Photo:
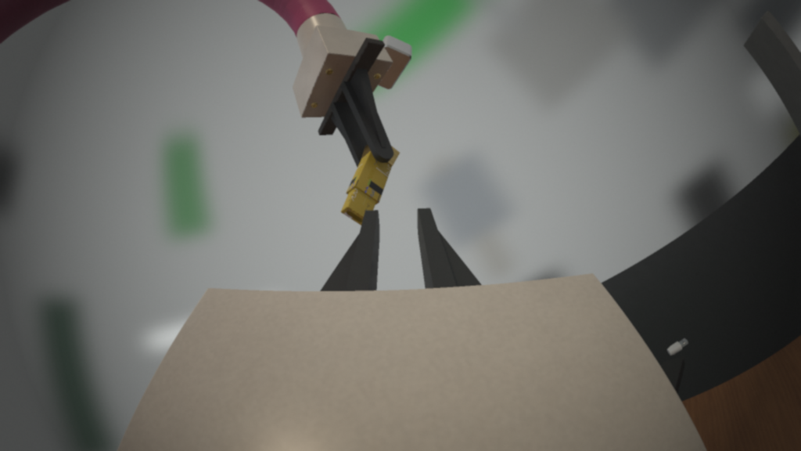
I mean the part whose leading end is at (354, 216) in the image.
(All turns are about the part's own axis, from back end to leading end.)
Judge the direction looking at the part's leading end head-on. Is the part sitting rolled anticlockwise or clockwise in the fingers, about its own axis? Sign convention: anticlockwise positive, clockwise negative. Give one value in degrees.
-10
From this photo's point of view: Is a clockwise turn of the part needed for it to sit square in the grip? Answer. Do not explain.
no
